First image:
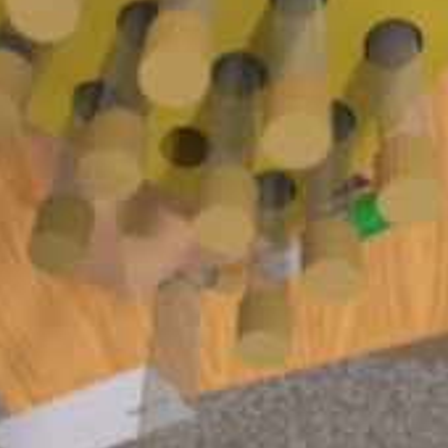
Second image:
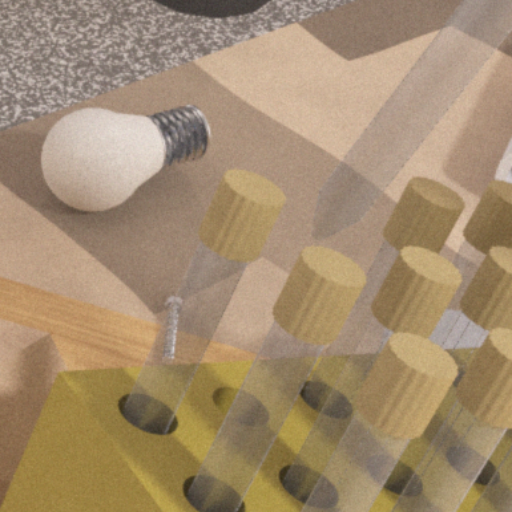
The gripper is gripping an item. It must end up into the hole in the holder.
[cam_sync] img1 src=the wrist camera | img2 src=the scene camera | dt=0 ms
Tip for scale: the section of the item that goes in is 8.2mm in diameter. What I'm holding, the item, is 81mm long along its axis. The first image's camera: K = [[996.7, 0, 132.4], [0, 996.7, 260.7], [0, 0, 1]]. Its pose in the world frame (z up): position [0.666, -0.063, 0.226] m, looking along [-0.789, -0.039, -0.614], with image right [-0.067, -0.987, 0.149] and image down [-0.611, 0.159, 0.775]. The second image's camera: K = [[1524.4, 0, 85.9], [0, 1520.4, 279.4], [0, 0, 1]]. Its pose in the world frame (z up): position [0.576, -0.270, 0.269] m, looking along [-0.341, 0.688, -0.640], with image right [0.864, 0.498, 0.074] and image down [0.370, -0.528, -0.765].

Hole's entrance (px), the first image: (185, 147)
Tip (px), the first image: (180, 274)
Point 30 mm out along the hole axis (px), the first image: (171, 245)
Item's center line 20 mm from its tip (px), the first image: (174, 341)
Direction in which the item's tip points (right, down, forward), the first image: [0.09, -0.54, 0.84]
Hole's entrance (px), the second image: (240, 406)
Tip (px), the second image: (315, 236)
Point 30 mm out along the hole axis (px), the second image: (311, 267)
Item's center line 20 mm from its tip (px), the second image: (386, 145)
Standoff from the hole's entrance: 36.3 mm
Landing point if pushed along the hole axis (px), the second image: (229, 407)
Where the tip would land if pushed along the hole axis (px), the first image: (196, 153)

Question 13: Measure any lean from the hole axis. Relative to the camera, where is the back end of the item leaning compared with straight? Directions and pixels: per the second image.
Toward the camera

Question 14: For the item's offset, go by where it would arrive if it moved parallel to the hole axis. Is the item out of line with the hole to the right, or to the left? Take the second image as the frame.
left

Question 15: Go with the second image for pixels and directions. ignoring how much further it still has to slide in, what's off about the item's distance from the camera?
it's too close

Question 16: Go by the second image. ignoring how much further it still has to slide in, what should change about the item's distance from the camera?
make it farther

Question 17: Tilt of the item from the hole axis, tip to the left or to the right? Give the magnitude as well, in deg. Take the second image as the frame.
9.8 deg left

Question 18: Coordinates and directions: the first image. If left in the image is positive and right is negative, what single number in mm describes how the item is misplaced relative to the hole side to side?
-2.4 mm

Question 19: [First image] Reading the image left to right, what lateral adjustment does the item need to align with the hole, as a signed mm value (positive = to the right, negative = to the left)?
-2.4 mm
